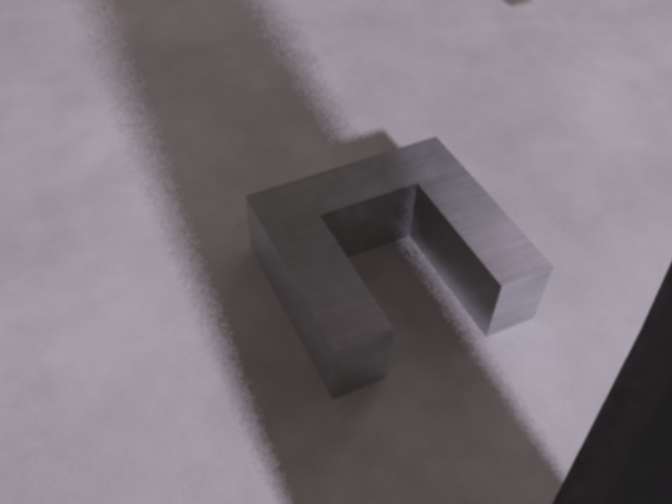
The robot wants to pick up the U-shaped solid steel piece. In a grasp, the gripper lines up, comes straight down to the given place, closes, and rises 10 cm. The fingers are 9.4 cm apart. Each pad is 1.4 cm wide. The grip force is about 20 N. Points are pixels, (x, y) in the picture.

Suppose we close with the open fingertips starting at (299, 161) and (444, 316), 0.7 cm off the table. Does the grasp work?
Yes
